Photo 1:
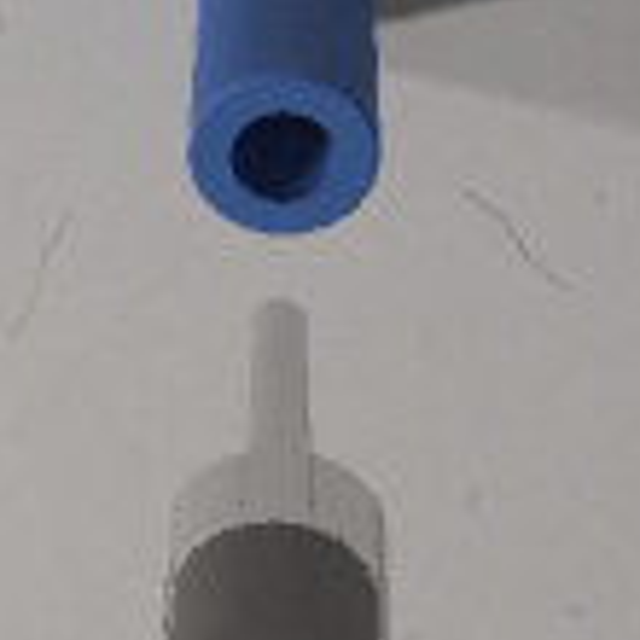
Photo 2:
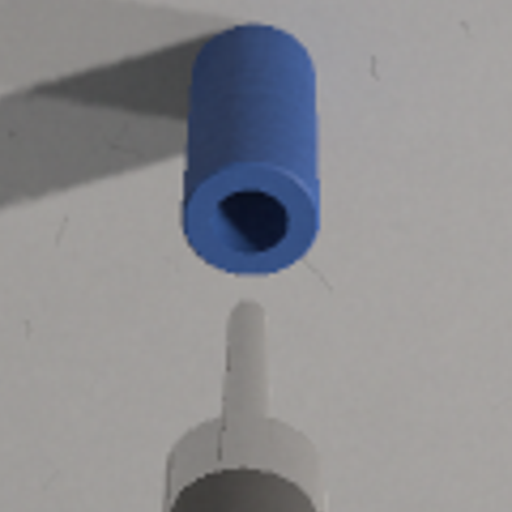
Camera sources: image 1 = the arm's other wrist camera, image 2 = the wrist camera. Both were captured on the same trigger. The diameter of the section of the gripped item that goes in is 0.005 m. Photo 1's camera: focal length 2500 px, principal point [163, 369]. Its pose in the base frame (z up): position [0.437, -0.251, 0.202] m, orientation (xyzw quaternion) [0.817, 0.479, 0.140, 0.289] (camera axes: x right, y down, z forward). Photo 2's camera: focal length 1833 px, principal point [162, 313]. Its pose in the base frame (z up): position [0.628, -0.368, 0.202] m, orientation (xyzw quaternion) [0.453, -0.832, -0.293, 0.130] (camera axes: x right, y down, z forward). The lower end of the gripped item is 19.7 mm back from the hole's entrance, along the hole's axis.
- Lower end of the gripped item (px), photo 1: [279, 320]
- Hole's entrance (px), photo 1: [283, 158]
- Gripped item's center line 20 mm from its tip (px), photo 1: [276, 494]
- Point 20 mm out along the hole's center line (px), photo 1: [281, 303]
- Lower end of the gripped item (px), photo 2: [248, 316]
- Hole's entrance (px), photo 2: [250, 222]
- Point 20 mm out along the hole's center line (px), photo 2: [248, 331]
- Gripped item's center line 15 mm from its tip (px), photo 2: [246, 410]
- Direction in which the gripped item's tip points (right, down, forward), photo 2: [0.05, -0.61, 0.79]
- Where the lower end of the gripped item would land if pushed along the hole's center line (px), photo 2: [250, 209]
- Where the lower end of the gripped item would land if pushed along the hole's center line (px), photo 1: [281, 176]

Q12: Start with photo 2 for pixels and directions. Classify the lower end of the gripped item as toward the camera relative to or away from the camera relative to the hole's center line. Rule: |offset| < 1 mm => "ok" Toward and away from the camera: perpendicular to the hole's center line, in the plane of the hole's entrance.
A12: Toward

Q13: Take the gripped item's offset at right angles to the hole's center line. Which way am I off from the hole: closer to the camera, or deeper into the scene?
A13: Closer to the camera.

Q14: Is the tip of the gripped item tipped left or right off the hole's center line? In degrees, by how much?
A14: 0°
